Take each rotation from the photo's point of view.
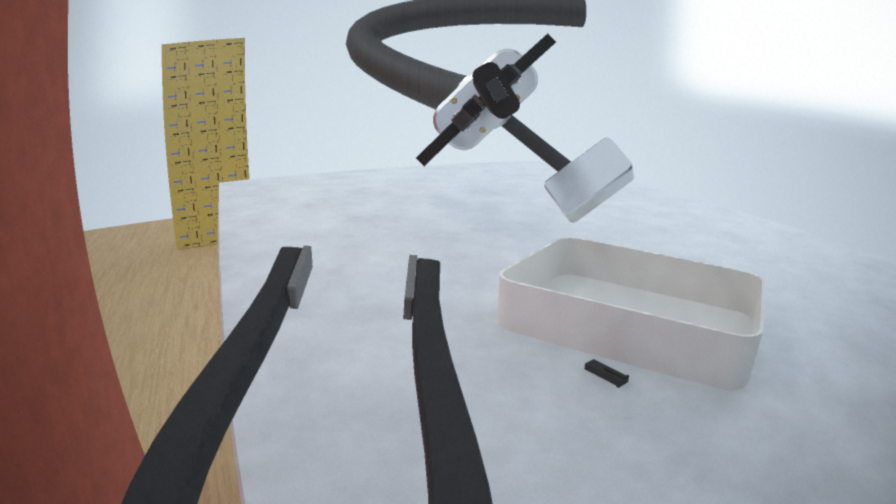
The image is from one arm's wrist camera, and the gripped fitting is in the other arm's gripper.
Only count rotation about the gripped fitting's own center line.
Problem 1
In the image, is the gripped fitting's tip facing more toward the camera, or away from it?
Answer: toward

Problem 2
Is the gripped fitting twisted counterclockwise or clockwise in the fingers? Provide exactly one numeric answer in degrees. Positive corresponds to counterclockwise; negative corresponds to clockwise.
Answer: -13
